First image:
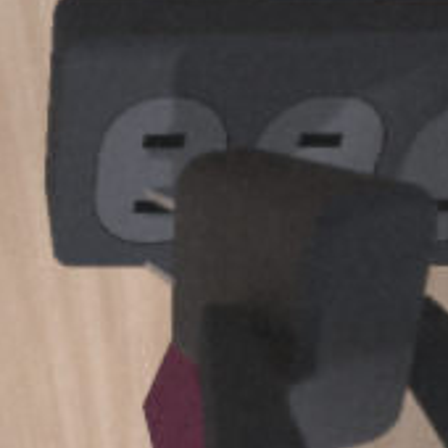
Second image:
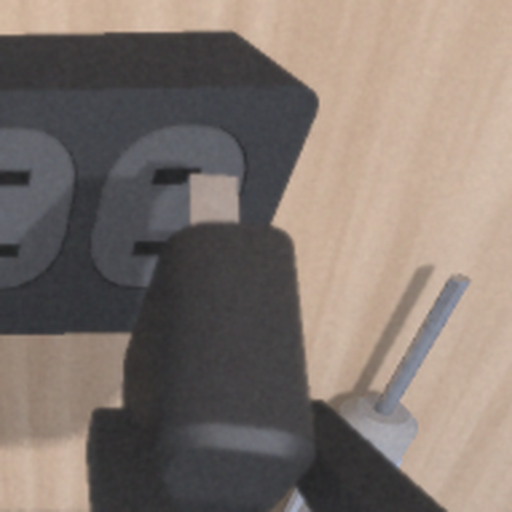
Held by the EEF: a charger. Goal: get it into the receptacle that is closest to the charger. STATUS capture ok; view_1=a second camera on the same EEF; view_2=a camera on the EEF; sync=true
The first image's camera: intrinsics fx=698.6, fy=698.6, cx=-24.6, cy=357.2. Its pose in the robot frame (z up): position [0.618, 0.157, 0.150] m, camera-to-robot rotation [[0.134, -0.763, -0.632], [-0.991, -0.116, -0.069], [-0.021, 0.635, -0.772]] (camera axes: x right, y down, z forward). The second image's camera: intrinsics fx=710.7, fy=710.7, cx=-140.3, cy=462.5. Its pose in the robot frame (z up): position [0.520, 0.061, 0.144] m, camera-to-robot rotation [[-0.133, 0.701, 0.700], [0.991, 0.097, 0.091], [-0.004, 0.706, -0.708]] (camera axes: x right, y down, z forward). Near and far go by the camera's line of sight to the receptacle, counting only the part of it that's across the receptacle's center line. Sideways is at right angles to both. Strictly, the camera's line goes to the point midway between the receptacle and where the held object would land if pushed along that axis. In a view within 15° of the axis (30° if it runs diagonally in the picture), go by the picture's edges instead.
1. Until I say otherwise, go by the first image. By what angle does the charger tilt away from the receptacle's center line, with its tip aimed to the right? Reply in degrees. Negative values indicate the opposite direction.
-18
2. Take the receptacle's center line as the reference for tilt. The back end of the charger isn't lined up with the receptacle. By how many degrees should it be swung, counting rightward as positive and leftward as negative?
-18°
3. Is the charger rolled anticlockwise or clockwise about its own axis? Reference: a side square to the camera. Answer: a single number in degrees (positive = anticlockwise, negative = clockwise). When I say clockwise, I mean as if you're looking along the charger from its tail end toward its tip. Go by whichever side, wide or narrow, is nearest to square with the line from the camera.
32
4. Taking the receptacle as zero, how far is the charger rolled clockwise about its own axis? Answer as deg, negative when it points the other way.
-3
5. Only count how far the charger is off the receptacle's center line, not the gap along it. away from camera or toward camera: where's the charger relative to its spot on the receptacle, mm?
away from camera, 4.2 mm
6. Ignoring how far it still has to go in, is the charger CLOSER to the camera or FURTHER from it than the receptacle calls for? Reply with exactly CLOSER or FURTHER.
FURTHER
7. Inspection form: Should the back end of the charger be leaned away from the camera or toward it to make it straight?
The back end should be leaned 8° away from the camera.
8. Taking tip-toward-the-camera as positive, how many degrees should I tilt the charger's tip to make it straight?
8 degrees
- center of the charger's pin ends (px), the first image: (162, 226)
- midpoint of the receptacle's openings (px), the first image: (158, 174)
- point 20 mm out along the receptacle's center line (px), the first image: (181, 229)
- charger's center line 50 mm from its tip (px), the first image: (358, 329)
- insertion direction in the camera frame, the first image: [0.02, -0.64, 0.77]
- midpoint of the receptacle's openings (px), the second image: (165, 213)
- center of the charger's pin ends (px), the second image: (198, 213)
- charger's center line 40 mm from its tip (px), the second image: (200, 430)
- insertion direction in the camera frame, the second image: [0.00, -0.71, 0.71]
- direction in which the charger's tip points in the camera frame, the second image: [0.22, -0.85, 0.48]
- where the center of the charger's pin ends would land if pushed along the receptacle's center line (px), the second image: (177, 184)
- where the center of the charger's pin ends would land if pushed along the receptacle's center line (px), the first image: (151, 199)
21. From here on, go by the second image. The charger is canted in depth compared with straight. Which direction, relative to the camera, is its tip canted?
Toward the camera
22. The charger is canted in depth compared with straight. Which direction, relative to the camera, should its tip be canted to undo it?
Away from the camera
